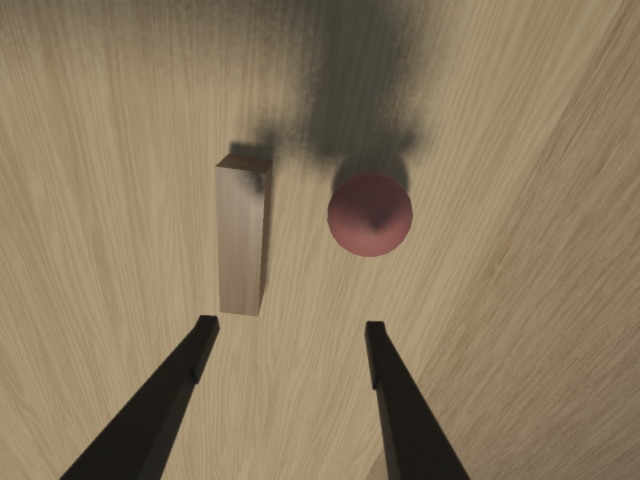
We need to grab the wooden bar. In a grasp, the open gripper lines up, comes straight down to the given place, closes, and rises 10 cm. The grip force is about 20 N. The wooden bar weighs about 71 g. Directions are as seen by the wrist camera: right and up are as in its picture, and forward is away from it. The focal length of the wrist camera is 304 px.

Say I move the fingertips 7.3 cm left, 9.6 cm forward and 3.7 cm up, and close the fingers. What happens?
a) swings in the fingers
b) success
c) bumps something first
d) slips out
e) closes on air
c

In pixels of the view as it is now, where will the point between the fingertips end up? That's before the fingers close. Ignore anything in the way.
(206, 240)

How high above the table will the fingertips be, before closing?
1.8 cm

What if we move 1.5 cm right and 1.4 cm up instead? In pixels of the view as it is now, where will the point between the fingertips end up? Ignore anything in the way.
(327, 292)

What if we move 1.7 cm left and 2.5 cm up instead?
(252, 268)

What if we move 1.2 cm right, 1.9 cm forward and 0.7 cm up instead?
(318, 300)

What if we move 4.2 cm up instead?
(292, 228)

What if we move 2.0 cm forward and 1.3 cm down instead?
(295, 339)

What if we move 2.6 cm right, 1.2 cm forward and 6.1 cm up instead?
(348, 190)

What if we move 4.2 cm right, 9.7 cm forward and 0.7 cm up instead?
(358, 280)
